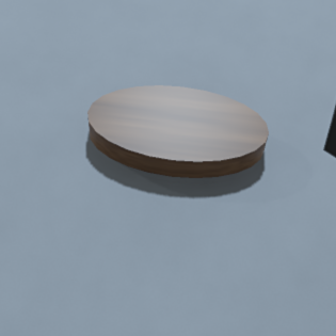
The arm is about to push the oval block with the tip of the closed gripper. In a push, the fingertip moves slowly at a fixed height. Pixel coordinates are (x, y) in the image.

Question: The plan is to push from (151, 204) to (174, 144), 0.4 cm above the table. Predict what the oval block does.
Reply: It slides along with almost no turn.

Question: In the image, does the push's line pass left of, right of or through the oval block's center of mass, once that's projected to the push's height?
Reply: Through it

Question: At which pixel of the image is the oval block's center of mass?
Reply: (177, 131)

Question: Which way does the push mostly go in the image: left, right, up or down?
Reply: up
